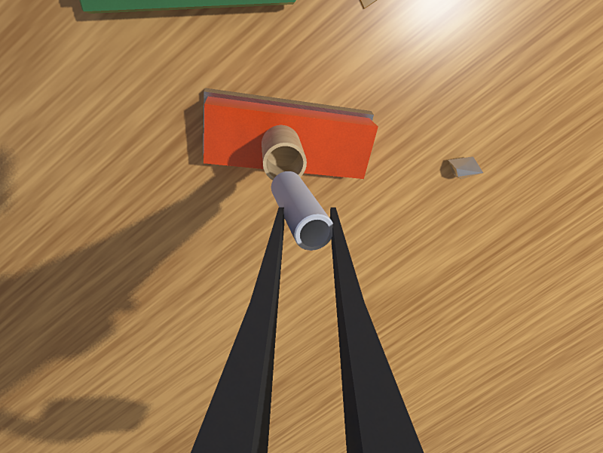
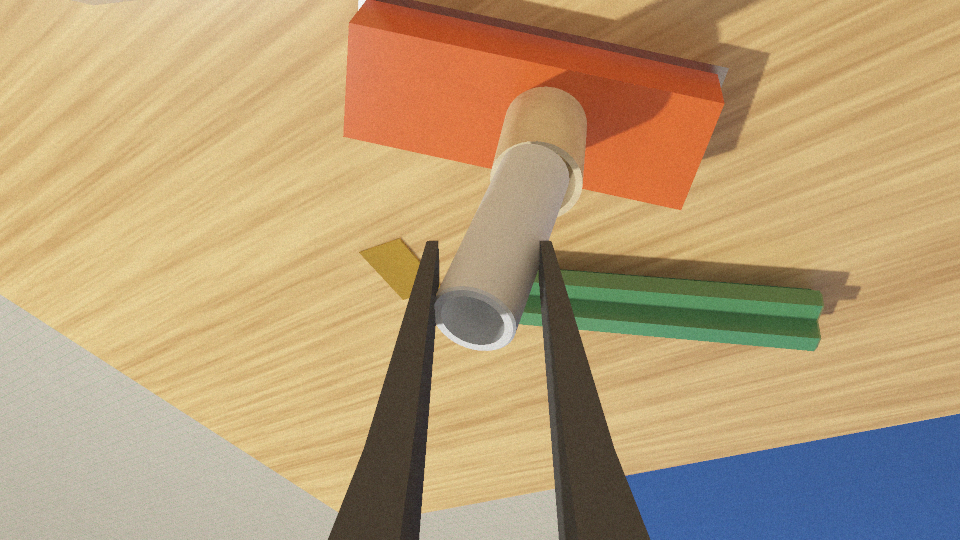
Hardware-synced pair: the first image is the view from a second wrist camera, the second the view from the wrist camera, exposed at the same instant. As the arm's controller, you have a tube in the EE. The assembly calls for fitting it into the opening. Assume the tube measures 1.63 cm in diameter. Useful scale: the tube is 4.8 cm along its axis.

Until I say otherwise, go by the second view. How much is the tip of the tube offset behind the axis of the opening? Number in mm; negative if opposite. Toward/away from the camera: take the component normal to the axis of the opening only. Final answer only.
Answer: -8.1

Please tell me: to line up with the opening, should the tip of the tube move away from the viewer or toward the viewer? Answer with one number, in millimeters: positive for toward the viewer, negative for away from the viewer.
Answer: -8.1

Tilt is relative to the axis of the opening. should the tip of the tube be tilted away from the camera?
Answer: yes

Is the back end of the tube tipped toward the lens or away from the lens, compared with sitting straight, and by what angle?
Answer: Away from the lens, 4.2°

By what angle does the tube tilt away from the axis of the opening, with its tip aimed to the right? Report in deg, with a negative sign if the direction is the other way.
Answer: 7.8

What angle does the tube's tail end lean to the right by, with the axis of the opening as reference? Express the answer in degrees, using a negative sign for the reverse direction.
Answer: -7.8

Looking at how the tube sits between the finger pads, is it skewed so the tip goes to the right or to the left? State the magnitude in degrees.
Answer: right, 16.0°
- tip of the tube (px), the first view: (286, 186)
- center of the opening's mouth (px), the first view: (284, 163)
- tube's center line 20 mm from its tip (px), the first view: (296, 202)
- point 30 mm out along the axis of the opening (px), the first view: (290, 190)
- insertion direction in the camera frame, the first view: [-0.13, -0.53, 0.84]
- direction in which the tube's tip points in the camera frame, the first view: [-0.27, -0.46, 0.85]
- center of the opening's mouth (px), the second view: (536, 182)
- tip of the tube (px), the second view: (534, 174)
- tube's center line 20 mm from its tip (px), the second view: (511, 227)
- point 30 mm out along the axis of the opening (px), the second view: (523, 256)
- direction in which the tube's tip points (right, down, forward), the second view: [0.28, -0.64, 0.71]
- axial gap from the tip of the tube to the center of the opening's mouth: 9.9 mm
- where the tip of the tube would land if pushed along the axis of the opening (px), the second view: (537, 153)
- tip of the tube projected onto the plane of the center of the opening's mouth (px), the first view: (285, 178)

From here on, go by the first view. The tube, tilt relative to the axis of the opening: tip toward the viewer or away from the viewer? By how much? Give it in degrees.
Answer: away, 2.1°
